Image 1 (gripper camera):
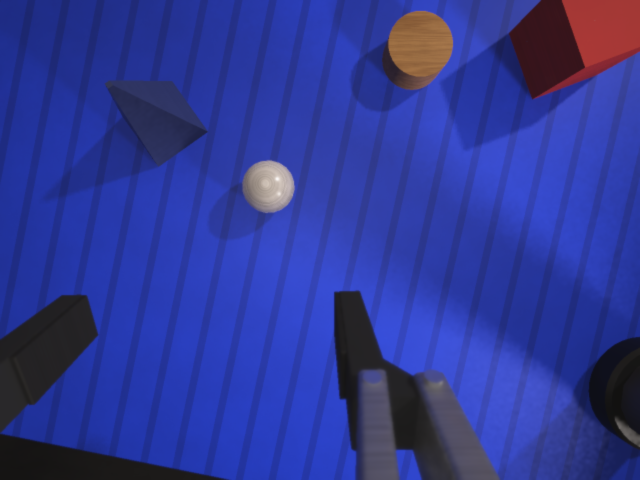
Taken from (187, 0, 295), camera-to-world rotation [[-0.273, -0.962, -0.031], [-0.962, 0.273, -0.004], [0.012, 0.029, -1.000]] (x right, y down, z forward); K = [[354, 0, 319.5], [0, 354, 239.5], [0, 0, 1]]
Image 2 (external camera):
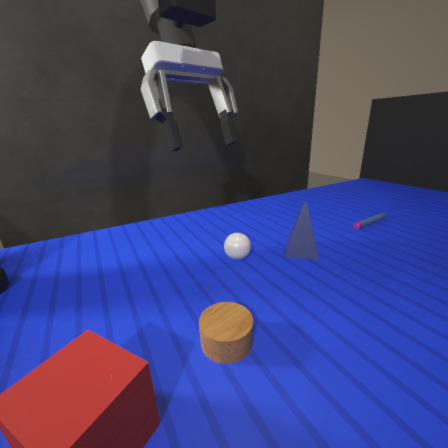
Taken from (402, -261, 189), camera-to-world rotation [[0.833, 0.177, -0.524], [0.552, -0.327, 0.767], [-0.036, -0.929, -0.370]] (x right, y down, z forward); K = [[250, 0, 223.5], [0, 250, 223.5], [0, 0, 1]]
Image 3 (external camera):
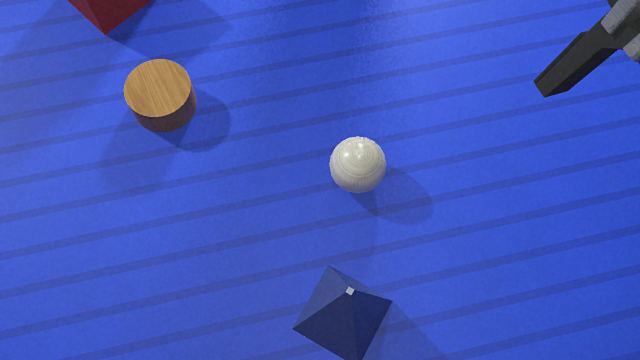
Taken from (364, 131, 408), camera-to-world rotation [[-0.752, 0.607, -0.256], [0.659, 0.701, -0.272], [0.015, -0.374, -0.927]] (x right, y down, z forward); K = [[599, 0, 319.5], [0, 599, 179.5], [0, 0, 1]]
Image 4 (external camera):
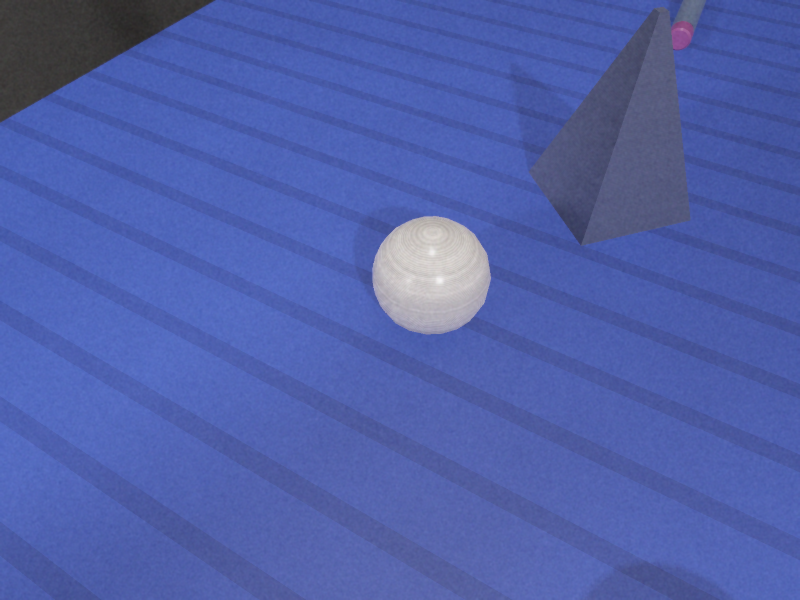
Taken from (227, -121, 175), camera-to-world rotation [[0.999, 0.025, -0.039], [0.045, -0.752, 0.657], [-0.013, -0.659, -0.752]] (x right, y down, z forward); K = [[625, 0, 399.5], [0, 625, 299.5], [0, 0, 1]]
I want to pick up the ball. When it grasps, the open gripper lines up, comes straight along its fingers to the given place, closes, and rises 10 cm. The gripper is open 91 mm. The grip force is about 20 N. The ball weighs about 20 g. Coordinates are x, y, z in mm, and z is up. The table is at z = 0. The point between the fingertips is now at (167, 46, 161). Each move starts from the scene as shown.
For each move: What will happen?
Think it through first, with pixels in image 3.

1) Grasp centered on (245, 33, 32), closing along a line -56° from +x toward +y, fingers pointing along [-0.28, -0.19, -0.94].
Open fingertips: (284, 163) and (414, 196)
Their height above the table: 32 mm
Way in: clear.
The fingers overlap it by 2 mm from their tips.
They meet a corner or a slope.
That's too steep for friction to hold.
Answer: It slips out as the fingers close.

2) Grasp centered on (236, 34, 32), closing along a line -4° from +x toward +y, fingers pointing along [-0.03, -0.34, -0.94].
Open fingertips: (305, 209) and (410, 136)
Their height above the table: 32 mm
Way in: clear.
The fingers overlap it by 6 mm from their tips.
They meet a corner or a slope.
That's too steep for friction to hold.
Answer: It slips out of the fingers as they lift.
